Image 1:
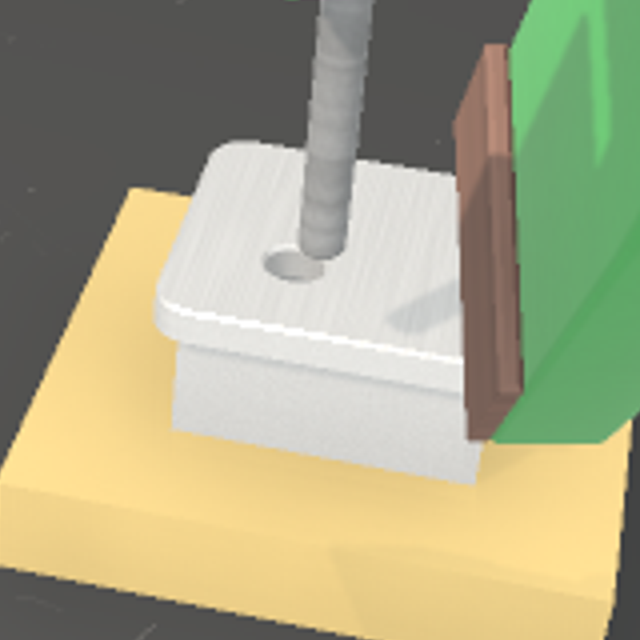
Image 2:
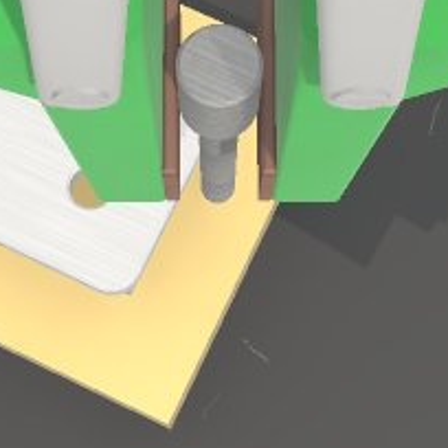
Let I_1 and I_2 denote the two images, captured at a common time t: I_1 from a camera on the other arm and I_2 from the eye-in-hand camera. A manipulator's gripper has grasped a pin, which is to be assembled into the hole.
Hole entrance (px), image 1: (295, 262)
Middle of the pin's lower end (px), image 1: (321, 251)
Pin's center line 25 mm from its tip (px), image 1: (342, 38)
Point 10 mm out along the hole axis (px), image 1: (303, 189)
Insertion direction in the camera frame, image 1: [-0.05, 0.78, 0.62]
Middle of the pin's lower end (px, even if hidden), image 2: (217, 188)
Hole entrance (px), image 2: (90, 186)
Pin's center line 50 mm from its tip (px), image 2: (219, 82)
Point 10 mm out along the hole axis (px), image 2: (84, 169)
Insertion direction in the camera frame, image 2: [0.00, 0.25, 0.97]
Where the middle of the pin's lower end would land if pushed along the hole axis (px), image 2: (217, 212)
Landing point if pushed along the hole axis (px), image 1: (306, 372)
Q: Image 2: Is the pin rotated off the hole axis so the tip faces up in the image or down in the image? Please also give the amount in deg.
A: Up, 1°
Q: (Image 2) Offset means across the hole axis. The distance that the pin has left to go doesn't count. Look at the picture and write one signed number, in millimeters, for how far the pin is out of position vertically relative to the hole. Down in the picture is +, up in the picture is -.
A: +4.5 mm
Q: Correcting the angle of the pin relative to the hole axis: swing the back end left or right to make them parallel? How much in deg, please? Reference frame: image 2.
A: 0°
